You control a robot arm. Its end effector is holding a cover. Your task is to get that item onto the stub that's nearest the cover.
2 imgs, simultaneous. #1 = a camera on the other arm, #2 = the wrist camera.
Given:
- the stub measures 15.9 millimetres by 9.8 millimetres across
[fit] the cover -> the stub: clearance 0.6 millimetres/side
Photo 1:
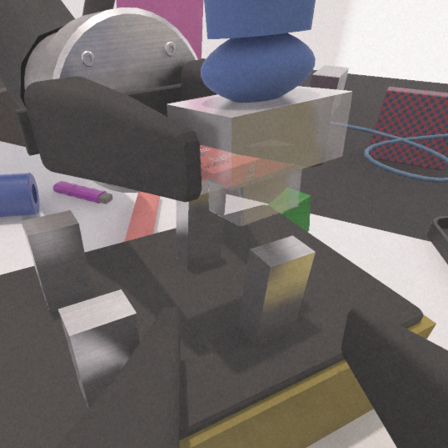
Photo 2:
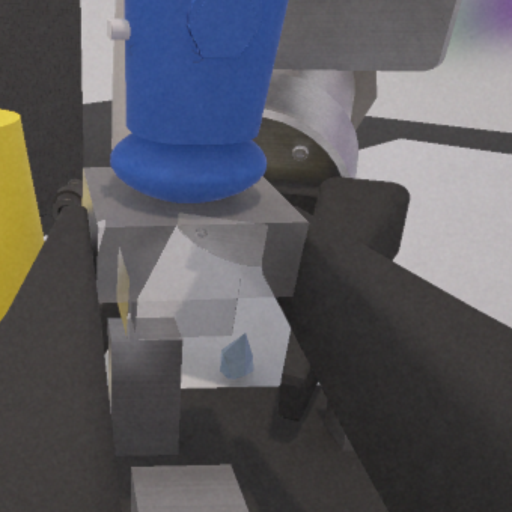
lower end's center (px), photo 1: (253, 208)
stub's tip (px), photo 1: (282, 250)
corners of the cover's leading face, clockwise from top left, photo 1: (207, 210), (264, 192), (300, 206), (240, 227)
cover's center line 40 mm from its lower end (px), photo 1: (258, 39)
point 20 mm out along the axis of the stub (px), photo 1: (296, 184)
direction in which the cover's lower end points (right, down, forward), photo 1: [0.08, 0.81, 0.58]
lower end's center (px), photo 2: (171, 315)
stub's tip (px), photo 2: (144, 328)
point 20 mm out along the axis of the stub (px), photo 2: (145, 248)
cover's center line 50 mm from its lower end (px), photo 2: (195, 75)
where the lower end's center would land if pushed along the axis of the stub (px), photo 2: (170, 354)
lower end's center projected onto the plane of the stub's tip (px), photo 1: (249, 236)
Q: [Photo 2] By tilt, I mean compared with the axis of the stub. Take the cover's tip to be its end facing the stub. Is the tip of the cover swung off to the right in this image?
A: No.
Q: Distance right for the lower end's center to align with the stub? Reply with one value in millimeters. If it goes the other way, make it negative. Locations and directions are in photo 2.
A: -5.9
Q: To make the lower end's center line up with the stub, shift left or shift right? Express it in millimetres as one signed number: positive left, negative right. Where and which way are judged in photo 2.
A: 5.9
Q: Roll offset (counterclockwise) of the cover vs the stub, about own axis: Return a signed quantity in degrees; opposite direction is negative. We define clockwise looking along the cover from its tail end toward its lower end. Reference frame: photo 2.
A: 3.3
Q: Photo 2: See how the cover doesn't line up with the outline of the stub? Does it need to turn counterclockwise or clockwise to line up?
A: clockwise
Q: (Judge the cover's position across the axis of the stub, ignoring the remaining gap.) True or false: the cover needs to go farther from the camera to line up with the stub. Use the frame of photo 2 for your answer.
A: True
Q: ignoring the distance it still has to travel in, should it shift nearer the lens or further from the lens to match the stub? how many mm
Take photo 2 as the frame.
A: further from the lens, 9.7 mm
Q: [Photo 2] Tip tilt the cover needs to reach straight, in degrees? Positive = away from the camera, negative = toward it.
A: -6.7°
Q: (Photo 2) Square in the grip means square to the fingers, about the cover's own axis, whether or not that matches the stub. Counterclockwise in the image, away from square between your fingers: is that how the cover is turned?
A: Yes
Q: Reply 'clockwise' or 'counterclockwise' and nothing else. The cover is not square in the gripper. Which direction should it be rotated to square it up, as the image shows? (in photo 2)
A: clockwise
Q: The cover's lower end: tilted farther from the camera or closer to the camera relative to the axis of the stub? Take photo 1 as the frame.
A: closer
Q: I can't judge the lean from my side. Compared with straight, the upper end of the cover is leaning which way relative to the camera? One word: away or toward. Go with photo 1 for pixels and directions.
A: away
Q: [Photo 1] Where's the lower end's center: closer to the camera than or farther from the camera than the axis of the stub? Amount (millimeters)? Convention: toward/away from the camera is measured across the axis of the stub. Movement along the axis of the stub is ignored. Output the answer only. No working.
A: farther, 5.0 mm
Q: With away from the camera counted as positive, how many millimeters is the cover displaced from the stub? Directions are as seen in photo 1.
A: 5.0 mm
